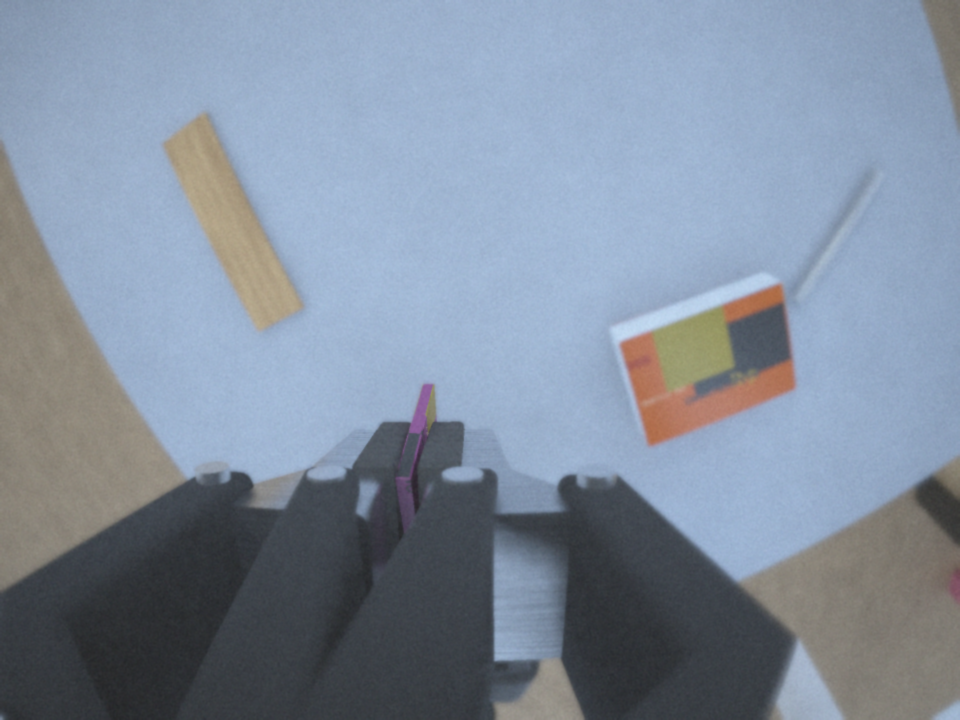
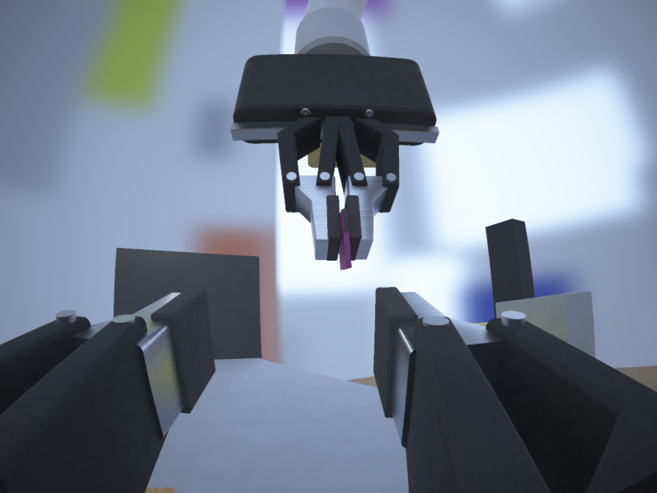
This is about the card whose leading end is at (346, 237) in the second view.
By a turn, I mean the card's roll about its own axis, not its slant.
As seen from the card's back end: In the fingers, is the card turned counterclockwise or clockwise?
clockwise
